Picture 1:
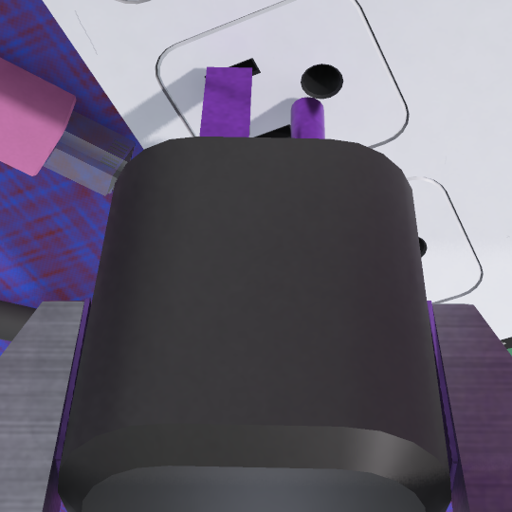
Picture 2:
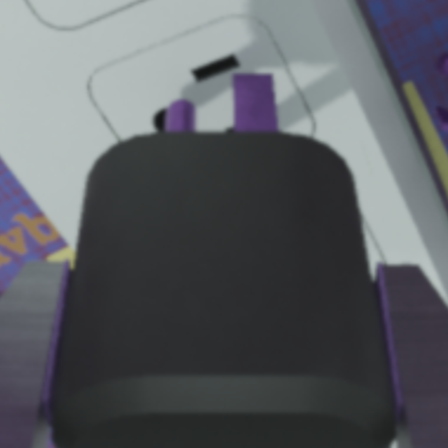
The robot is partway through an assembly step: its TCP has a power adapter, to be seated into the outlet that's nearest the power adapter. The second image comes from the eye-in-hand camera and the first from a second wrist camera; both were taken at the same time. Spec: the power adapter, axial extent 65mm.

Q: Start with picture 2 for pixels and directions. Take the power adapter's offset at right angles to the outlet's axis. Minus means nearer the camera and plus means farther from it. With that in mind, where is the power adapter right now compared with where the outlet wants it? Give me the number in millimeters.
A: -1.1 mm

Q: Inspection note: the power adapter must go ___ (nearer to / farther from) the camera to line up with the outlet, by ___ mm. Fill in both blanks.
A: Farther from, 1.1 mm

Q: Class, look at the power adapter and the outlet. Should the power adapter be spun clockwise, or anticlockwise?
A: anticlockwise

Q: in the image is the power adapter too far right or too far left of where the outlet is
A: too far right
